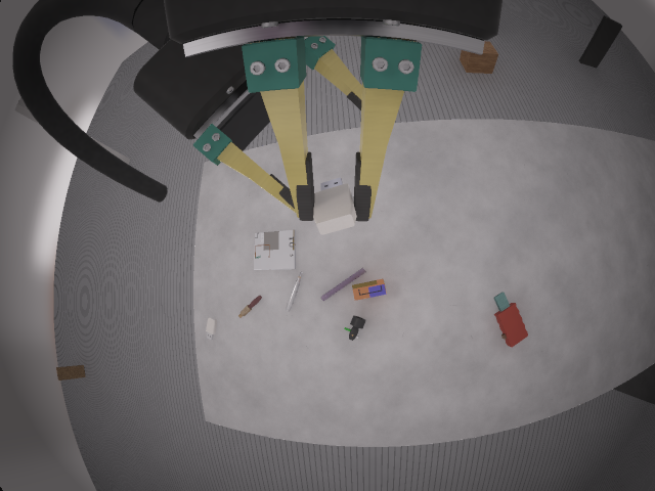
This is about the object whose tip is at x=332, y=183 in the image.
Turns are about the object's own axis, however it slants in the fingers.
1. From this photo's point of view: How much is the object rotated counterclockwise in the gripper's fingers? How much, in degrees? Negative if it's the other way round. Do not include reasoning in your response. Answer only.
+17
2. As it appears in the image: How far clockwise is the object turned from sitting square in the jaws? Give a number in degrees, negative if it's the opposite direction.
-17
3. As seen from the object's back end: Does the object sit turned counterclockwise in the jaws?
Yes
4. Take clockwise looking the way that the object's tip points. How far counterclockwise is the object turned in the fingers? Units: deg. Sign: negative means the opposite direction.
+17
